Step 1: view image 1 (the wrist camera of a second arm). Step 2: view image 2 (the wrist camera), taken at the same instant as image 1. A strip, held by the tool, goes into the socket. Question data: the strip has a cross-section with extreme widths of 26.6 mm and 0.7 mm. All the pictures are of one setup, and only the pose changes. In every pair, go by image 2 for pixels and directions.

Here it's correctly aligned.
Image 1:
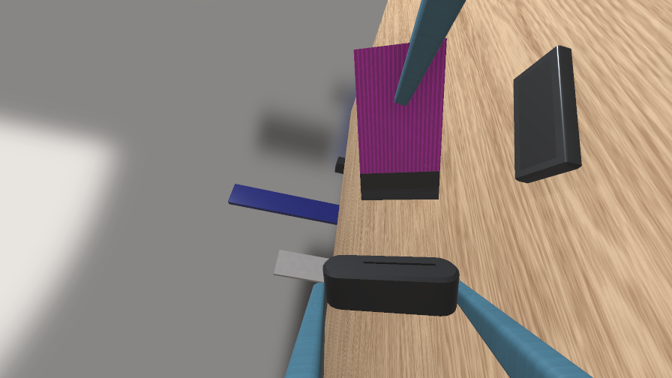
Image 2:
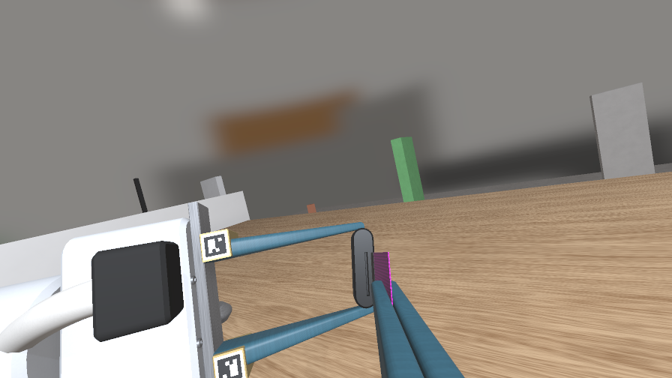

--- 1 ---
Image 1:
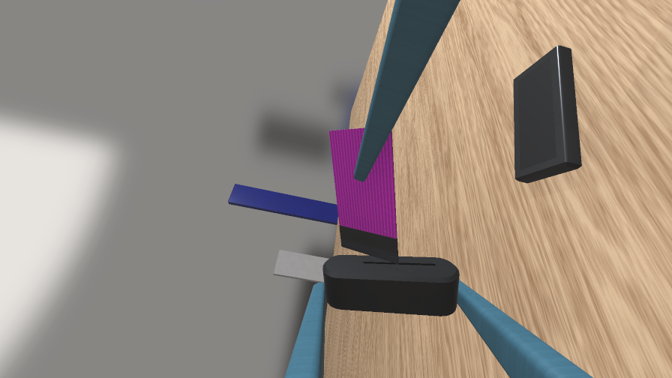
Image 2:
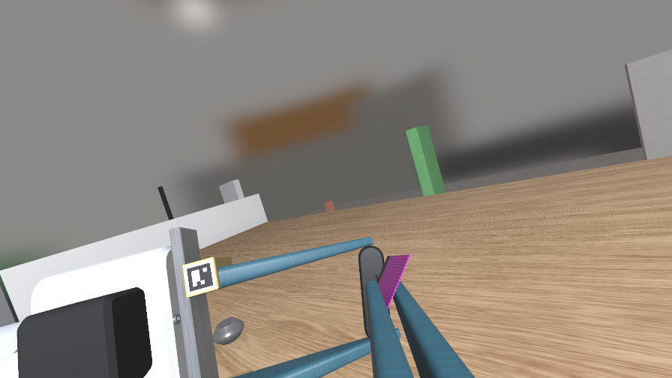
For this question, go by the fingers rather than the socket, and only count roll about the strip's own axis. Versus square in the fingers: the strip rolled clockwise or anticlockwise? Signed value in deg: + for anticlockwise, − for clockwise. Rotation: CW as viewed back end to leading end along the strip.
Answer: -28

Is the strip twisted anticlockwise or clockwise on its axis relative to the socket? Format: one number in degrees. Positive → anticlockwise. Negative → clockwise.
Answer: -31

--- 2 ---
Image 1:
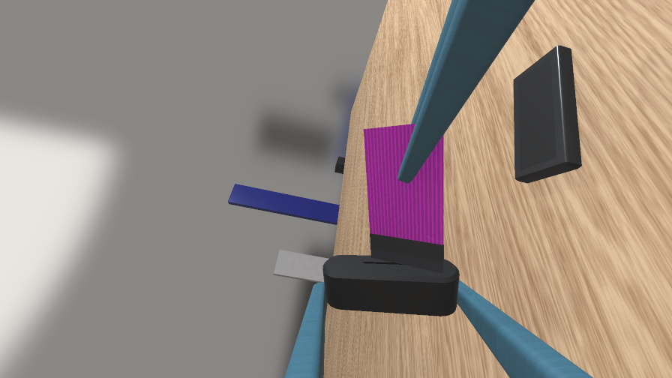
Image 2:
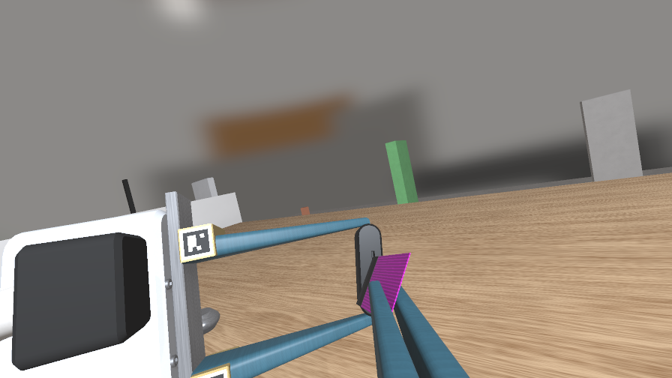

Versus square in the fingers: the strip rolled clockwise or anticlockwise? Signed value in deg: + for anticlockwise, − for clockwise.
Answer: -25

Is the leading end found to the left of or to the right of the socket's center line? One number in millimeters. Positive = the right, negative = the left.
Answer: -5.8

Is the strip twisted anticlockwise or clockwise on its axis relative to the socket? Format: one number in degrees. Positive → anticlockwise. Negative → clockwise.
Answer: -25
